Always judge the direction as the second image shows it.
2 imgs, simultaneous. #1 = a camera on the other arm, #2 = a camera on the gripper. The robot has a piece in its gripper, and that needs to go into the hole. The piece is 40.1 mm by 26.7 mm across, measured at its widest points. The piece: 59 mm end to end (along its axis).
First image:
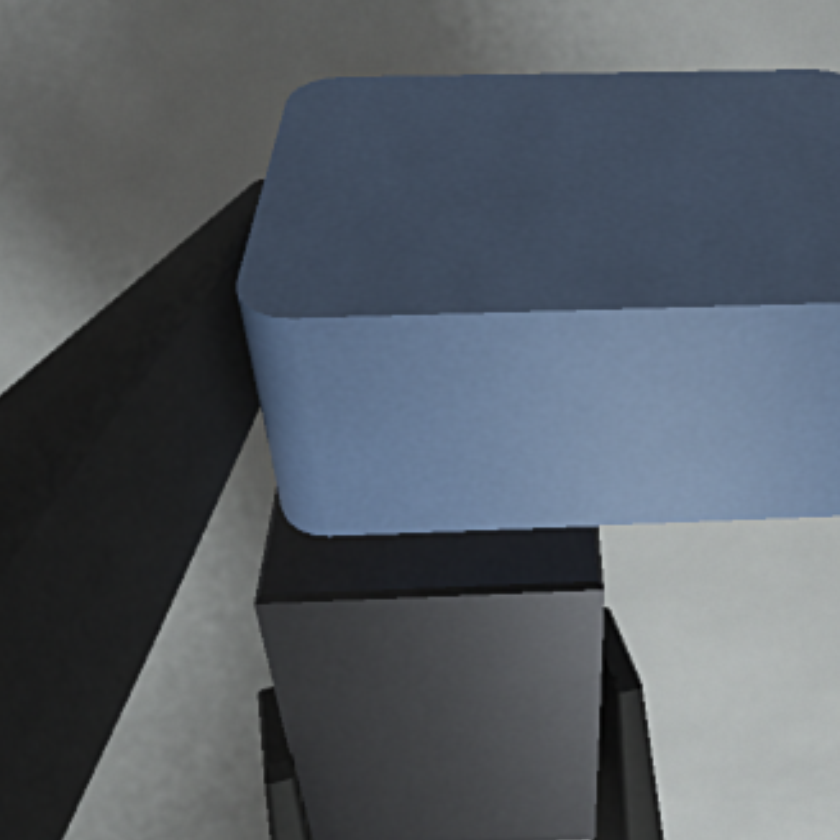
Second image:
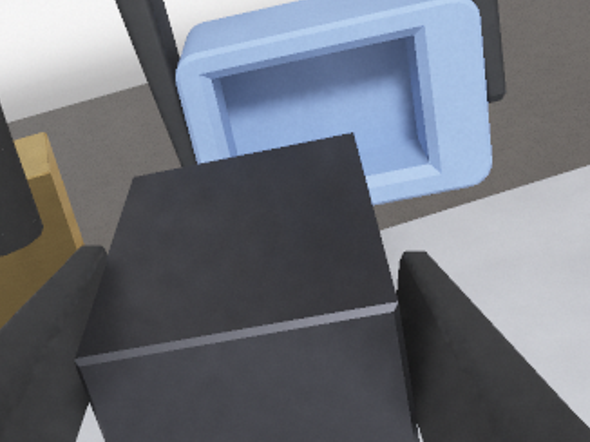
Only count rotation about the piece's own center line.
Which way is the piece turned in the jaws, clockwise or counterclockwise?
counterclockwise
